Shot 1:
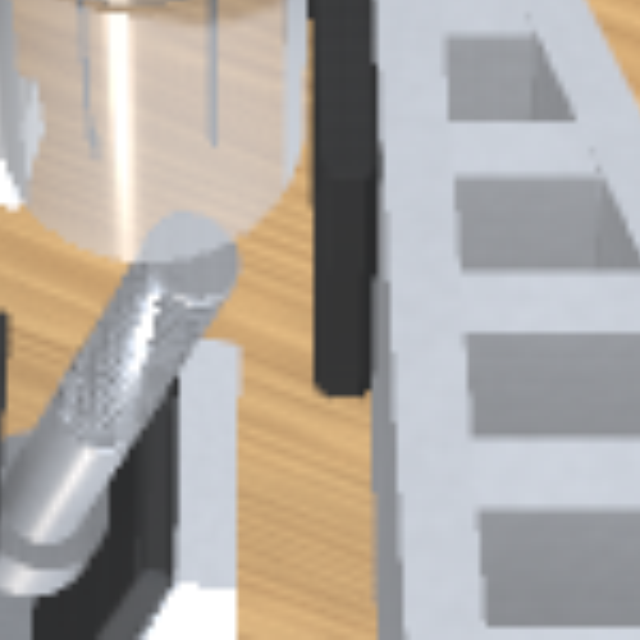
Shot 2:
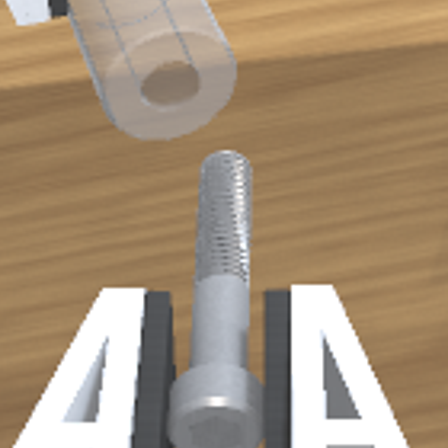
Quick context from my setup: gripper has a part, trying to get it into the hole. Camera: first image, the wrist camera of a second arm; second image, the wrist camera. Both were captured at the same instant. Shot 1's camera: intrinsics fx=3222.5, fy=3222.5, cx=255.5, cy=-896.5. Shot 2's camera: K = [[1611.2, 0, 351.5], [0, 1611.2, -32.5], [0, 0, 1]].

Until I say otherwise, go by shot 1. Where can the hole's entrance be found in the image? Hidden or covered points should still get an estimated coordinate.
(152, 125)
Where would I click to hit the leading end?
(194, 255)
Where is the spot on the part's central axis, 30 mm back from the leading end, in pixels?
(32, 515)
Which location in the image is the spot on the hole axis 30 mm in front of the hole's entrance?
(164, 426)
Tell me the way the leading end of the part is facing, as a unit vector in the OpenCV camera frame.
[0.31, -0.71, -0.64]
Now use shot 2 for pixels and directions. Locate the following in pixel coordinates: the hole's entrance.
(171, 86)
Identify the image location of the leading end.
(225, 169)
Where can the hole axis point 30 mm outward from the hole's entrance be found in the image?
(262, 289)
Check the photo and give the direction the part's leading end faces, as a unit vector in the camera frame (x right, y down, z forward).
[-0.04, -0.55, 0.83]
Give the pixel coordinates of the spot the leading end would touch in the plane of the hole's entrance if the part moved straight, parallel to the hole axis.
(188, 87)
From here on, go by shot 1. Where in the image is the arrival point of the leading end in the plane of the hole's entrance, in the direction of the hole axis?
(190, 113)
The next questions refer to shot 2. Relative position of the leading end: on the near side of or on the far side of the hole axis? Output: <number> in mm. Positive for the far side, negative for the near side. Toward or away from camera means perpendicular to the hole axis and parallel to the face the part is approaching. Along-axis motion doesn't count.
1.1
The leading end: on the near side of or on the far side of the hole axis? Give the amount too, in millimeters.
far side, 1.1 mm
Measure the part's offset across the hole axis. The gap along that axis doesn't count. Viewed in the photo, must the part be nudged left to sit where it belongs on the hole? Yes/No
Yes
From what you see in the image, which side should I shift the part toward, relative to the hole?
The left
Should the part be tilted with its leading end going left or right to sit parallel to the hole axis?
left
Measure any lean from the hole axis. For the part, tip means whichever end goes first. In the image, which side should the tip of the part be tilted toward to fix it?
Left
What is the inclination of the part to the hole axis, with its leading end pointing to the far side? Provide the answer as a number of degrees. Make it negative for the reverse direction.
6
